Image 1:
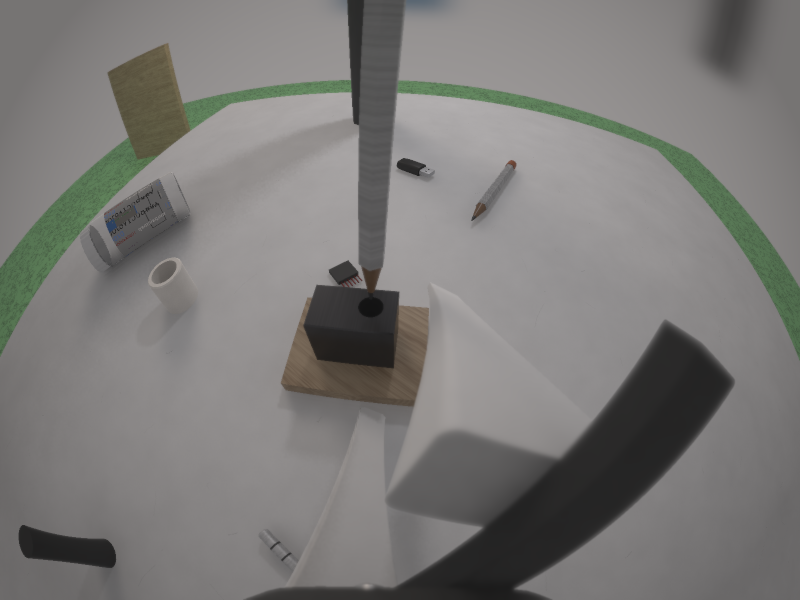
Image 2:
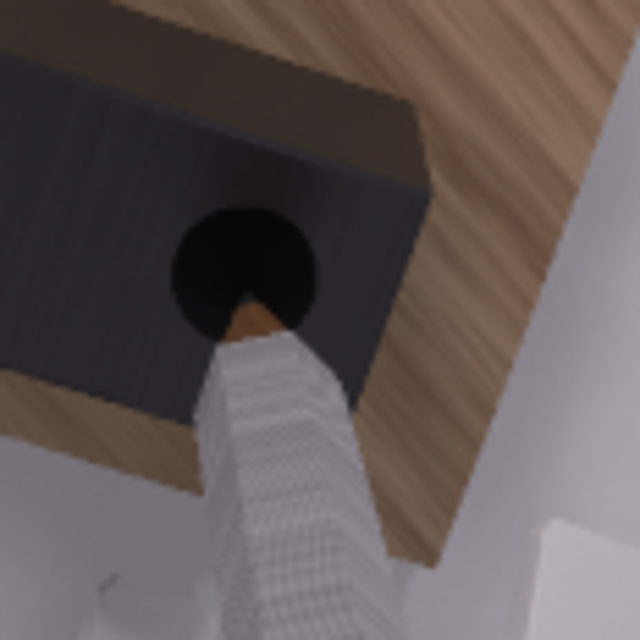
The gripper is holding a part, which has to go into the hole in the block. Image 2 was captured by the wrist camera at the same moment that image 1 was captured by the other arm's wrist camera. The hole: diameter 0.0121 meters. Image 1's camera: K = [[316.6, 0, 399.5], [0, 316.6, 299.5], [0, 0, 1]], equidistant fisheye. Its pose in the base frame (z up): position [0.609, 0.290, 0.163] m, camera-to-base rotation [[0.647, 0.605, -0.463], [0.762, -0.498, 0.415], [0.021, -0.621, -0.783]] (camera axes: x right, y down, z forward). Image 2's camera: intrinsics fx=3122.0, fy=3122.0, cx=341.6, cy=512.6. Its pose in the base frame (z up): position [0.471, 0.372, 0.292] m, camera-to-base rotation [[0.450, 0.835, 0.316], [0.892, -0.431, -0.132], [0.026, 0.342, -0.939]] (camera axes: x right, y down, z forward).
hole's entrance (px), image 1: (370, 306)
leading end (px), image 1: (370, 298)
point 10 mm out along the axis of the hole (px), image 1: (369, 293)
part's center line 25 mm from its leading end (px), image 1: (371, 259)
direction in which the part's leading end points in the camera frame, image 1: [-0.08, 0.62, 0.78]
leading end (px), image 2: (248, 301)
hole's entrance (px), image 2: (244, 277)
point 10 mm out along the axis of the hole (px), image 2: (244, 311)
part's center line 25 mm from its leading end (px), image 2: (268, 402)
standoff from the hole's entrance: 6 mm
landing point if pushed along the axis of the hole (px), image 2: (248, 279)
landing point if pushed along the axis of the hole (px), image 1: (371, 307)

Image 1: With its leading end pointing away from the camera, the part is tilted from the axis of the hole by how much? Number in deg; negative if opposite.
1

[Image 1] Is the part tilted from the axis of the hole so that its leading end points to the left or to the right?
left

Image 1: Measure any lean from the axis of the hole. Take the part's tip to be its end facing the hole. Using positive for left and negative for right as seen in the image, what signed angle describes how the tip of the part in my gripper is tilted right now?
4°
